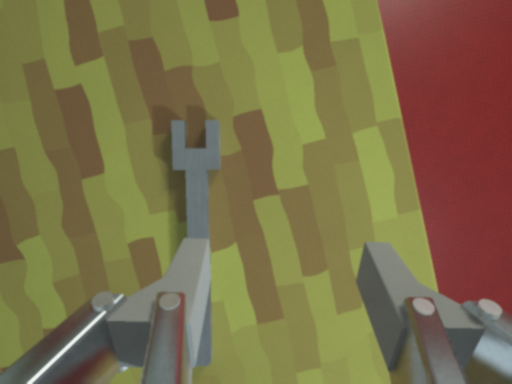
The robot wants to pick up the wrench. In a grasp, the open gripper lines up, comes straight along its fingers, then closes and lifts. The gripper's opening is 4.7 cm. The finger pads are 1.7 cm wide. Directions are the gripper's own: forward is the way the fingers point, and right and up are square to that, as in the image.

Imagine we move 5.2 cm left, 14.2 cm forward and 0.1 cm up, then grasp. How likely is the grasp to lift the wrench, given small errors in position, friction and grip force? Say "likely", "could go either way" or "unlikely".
could go either way
